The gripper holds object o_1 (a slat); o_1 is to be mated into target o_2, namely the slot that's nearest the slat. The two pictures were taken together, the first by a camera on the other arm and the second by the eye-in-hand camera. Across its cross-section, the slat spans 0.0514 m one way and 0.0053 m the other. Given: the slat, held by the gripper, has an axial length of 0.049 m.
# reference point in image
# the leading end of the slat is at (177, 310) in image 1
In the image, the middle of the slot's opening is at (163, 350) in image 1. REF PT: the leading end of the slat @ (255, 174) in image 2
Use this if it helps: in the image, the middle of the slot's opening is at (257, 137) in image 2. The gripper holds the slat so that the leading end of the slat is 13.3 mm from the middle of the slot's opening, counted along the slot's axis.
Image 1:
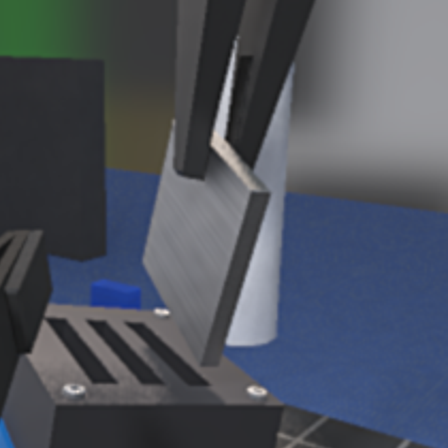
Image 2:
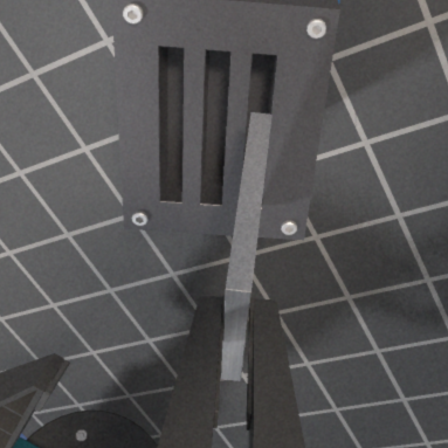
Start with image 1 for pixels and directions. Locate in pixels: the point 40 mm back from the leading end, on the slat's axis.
(211, 179)
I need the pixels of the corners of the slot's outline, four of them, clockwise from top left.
(123, 321), (143, 322), (212, 385), (188, 385)
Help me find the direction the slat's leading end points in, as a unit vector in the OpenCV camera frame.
[-0.25, 0.83, 0.49]
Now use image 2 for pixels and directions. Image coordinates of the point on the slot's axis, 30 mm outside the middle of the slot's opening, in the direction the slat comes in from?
(256, 199)
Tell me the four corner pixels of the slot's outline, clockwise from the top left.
(252, 53), (277, 55), (261, 208), (240, 206)
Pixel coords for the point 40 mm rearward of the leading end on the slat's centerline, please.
(238, 305)
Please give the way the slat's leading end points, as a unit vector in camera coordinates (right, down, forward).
[0.09, -0.78, 0.62]
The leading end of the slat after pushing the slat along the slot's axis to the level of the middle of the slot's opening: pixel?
(256, 148)
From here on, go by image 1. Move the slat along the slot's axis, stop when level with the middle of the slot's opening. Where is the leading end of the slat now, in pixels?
(168, 355)
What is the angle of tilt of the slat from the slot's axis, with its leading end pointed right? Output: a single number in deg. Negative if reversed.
-3.4
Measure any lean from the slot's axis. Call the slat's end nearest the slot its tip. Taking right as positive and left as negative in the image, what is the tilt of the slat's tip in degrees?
-3.4°
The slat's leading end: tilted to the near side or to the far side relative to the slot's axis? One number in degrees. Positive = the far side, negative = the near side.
17.3
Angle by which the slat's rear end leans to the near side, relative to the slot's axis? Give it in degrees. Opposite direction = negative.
17.3
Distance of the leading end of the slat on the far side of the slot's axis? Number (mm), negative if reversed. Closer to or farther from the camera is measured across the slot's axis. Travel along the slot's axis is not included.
-3.8
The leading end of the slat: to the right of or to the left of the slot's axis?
right
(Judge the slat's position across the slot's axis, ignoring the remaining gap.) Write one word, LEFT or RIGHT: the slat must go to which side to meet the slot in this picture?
LEFT
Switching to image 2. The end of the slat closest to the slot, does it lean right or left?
It leans right.
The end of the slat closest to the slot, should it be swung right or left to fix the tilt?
It should be swung left.
